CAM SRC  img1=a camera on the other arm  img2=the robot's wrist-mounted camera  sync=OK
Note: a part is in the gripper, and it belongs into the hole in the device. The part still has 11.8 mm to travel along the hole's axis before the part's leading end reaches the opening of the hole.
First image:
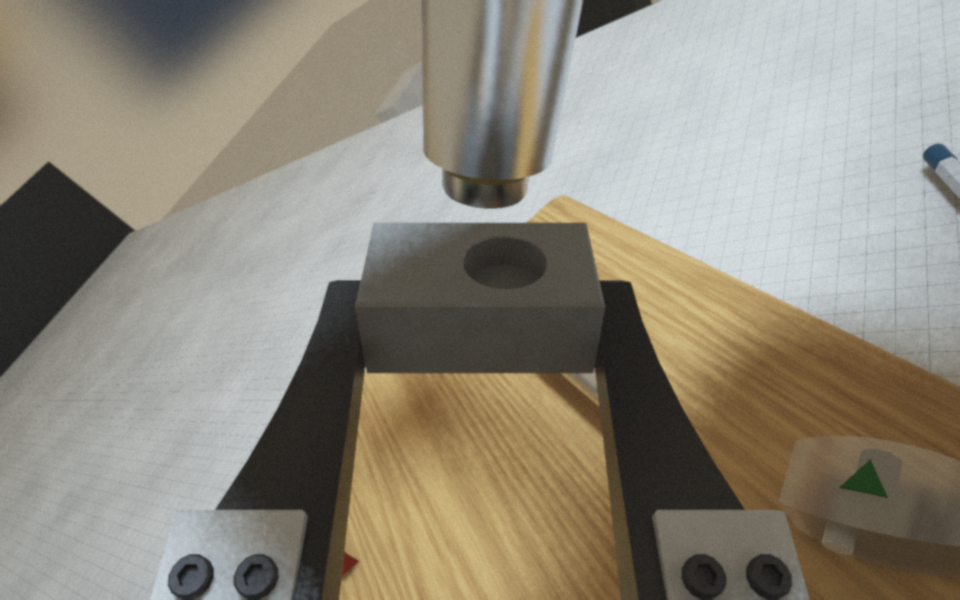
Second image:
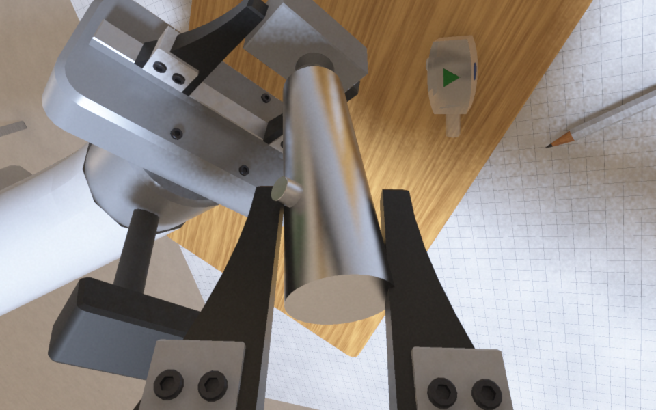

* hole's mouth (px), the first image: [504, 261]
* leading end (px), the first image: [484, 190]
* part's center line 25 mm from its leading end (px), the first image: [499, 21]
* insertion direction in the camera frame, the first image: [0.00, 0.75, 0.66]
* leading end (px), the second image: [311, 80]
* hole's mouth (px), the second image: [314, 70]
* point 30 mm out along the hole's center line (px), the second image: [310, 129]
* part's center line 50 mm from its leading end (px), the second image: [326, 196]
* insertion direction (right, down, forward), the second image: [0.03, -0.81, 0.58]
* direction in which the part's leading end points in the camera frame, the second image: [-0.11, -0.79, 0.60]
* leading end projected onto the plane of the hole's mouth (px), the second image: [313, 58]
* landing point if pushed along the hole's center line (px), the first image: [484, 249]
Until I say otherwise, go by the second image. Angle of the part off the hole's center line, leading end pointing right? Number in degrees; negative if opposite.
-7
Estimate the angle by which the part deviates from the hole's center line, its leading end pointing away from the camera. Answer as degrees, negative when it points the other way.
2
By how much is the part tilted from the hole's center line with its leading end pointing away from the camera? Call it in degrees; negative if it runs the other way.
2
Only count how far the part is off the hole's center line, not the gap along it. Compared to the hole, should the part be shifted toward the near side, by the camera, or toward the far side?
Toward the far side, 4.7 mm.
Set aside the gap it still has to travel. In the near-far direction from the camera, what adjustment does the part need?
Move it farther from the camera.
